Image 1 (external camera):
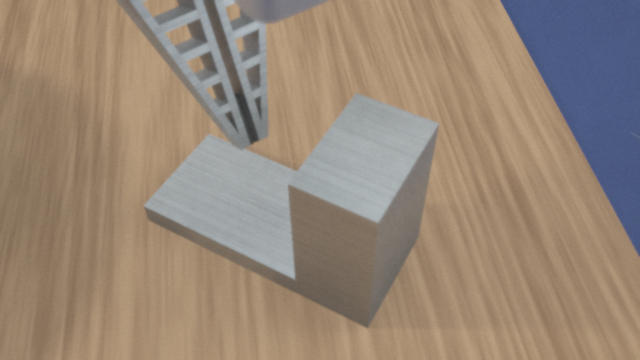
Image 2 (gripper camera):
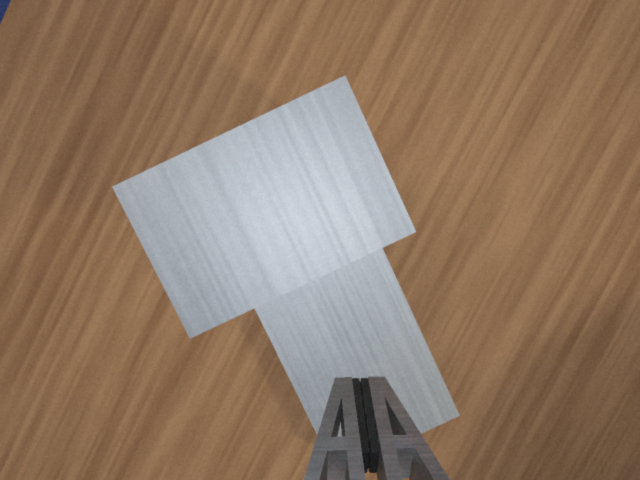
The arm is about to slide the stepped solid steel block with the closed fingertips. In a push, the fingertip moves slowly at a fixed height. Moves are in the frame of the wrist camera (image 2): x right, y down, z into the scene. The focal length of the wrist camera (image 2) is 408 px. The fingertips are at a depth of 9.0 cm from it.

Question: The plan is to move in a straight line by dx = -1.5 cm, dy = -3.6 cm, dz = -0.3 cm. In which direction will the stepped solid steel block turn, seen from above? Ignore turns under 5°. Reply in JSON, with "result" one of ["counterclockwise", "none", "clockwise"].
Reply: {"result": "none"}

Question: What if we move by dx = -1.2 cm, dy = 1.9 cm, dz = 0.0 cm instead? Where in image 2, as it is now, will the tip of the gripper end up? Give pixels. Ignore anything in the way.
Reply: [305, 474]
